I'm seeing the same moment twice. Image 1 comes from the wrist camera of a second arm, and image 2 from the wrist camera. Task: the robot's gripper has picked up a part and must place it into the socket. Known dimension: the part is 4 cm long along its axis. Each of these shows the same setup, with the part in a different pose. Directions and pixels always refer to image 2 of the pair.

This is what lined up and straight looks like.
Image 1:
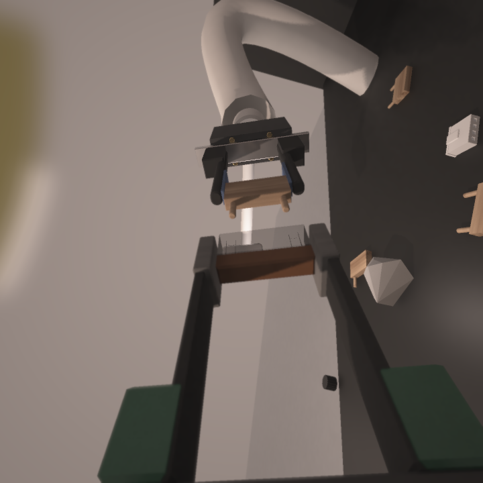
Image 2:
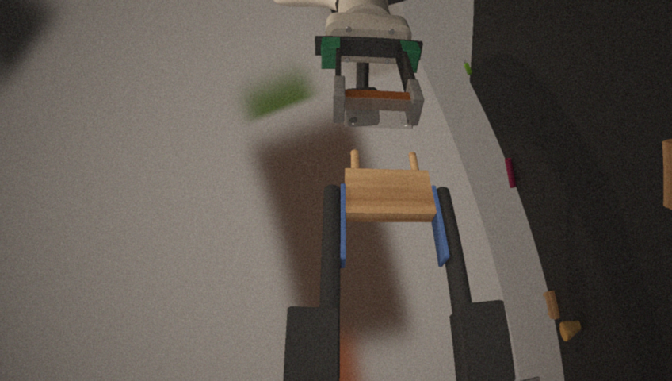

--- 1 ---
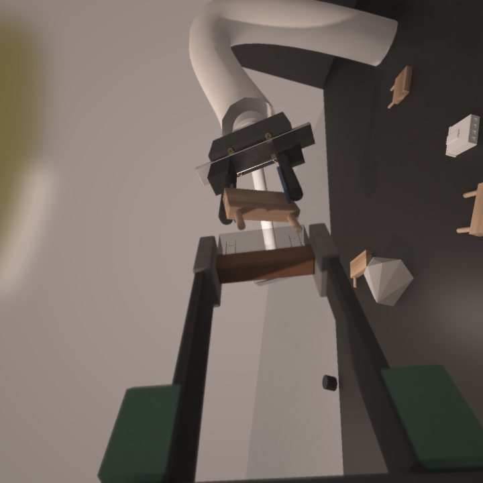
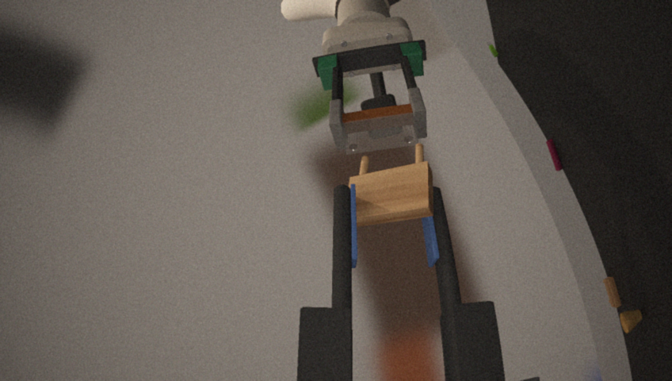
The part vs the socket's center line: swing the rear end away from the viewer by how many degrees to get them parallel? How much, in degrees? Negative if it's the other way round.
-0.8
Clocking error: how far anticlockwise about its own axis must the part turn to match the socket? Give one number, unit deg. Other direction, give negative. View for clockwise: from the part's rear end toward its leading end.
-16.4
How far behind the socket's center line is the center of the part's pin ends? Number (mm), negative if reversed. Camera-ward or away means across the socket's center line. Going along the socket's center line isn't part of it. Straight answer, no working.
0
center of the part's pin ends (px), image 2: (391,151)

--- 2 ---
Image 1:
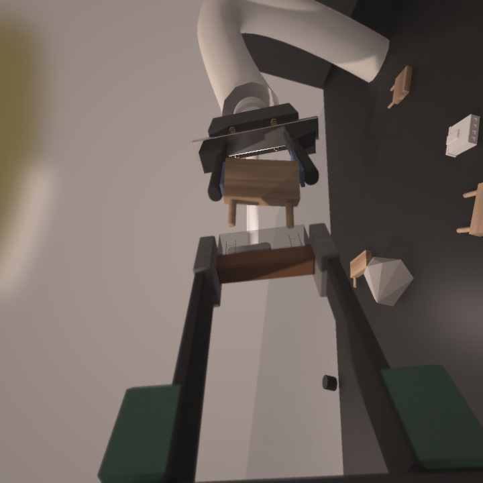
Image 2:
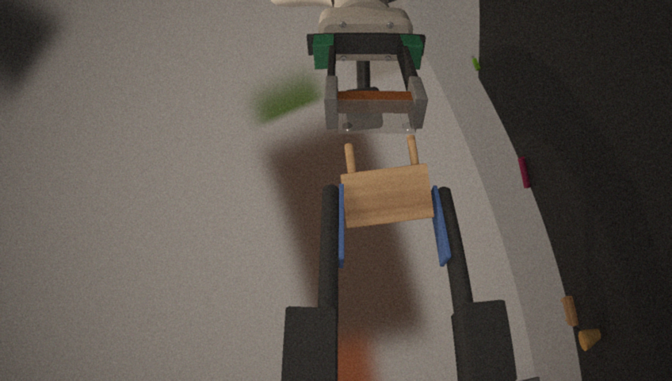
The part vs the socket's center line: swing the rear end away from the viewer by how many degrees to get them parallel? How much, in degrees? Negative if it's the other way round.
-33.1
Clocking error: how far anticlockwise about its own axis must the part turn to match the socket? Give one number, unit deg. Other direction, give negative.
-9.6
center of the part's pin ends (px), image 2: (379,139)

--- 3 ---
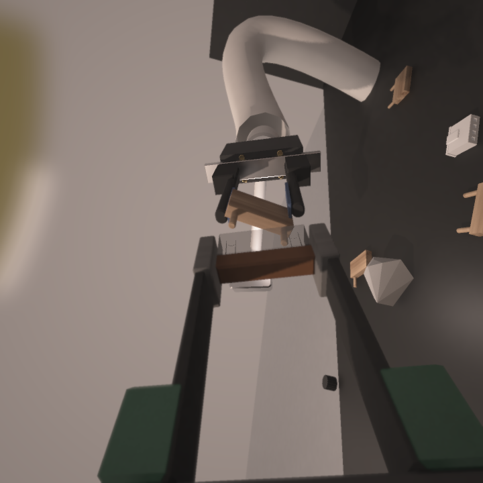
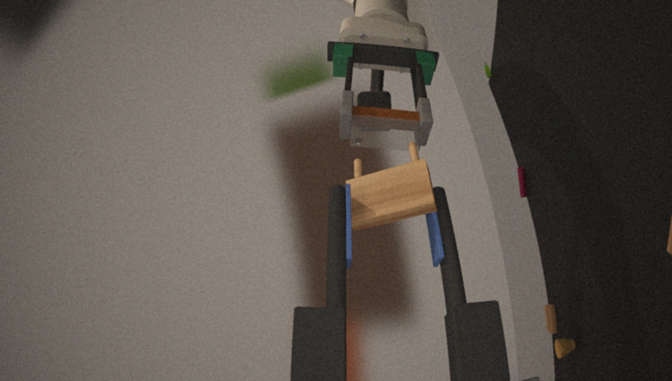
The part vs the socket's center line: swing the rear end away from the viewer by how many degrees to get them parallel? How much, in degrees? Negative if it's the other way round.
2.6
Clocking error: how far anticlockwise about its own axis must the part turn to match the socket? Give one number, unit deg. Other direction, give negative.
-26.5
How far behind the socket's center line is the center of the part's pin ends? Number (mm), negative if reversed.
-7
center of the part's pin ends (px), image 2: (384,152)

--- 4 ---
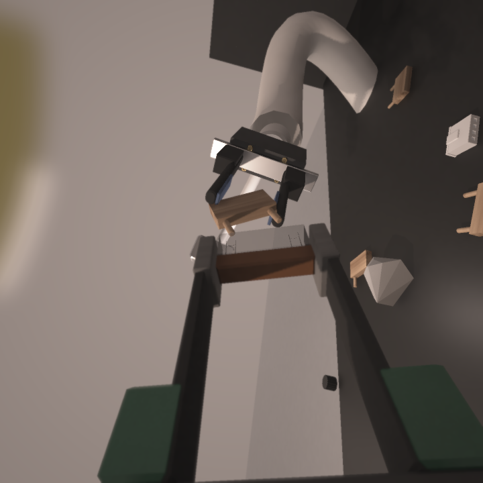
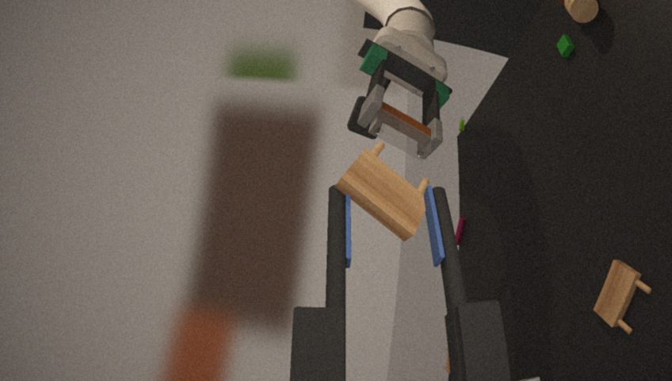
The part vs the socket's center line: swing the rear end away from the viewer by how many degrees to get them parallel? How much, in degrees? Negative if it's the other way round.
8.5
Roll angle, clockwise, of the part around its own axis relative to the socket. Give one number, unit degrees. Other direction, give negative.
-0.7
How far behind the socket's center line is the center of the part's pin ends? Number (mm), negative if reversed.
-12
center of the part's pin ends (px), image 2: (404,162)
